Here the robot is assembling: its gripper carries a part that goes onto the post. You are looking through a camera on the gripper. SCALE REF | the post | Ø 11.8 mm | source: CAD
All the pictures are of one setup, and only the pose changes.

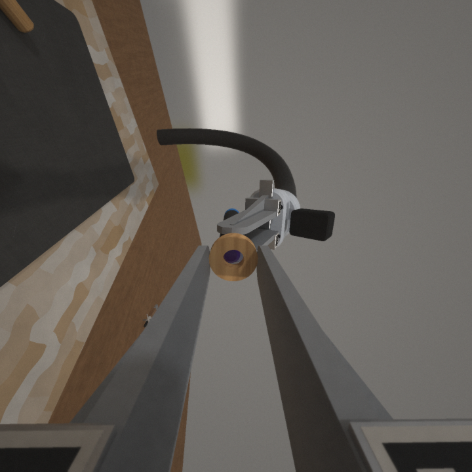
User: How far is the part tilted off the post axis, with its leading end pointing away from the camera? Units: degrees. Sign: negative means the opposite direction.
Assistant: 0

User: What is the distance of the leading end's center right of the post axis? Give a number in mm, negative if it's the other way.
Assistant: 1.5

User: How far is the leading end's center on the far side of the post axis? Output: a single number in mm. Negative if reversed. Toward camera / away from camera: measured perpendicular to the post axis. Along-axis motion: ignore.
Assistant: -1.1

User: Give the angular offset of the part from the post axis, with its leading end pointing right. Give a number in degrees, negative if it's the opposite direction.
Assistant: 0
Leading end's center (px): [233, 255]
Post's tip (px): [230, 255]
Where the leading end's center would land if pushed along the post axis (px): [233, 254]
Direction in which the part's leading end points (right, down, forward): [-0.01, -0.31, 0.95]
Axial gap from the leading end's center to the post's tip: 1.4 mm

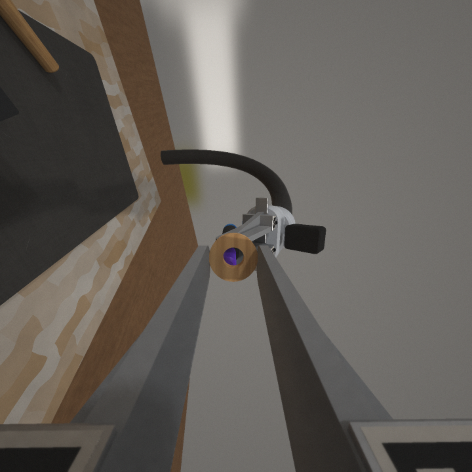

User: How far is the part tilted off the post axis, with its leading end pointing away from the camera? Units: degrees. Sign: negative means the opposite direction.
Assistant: 7

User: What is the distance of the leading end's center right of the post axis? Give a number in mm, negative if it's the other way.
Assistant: 3.3

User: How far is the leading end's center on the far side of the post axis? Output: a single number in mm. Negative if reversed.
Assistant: -11.6
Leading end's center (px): [233, 255]
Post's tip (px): [227, 265]
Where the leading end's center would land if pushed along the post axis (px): [233, 249]
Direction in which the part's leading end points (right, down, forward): [-0.01, -0.11, 0.99]
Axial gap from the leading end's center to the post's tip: 11.7 mm

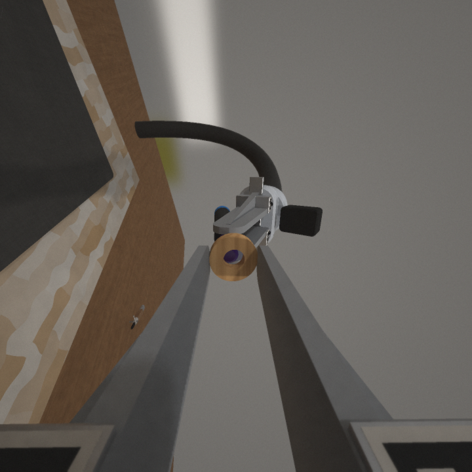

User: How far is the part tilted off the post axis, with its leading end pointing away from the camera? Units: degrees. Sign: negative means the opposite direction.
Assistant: 2

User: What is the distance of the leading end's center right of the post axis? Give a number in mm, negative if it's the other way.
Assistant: 2.2

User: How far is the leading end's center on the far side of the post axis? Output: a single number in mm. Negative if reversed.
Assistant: -0.6

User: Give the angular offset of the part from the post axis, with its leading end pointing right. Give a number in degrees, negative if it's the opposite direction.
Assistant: -2
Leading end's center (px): [232, 255]
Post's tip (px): [229, 255]
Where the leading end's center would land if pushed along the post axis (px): [232, 254]
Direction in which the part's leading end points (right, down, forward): [-0.12, -0.29, 0.95]
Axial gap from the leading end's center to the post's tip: 1.0 mm

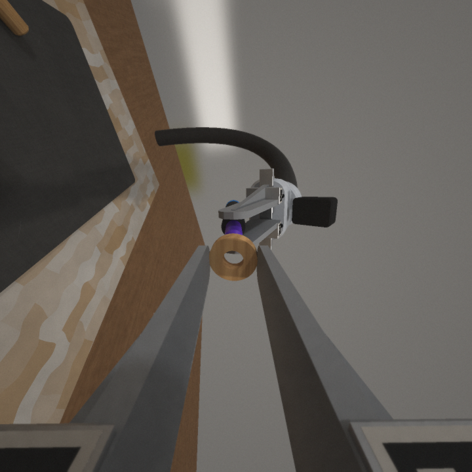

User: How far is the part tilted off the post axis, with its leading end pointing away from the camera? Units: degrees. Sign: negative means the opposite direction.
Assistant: -5

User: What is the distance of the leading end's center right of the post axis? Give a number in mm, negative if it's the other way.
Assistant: 0.2

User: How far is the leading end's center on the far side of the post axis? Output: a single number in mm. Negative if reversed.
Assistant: 8.5

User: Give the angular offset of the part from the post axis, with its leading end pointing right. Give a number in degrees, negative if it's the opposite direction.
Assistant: 6
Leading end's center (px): [234, 254]
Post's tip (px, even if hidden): [233, 239]
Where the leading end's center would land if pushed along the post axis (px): [234, 252]
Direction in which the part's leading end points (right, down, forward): [0.09, -0.38, 0.92]
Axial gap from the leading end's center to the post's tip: 3.4 mm

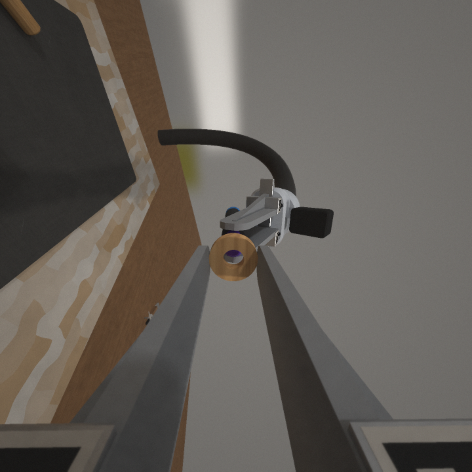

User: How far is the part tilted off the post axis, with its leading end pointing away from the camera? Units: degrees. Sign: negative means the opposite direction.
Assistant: 0

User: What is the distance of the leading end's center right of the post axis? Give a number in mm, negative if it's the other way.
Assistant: 0.0

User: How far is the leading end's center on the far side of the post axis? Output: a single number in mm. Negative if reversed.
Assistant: 0.2

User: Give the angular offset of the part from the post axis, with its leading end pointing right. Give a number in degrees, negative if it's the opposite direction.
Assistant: 0
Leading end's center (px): [233, 255]
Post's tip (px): [233, 250]
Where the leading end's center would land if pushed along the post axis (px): [233, 250]
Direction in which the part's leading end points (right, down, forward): [-0.01, -0.31, 0.95]
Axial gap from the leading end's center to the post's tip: 7.4 mm
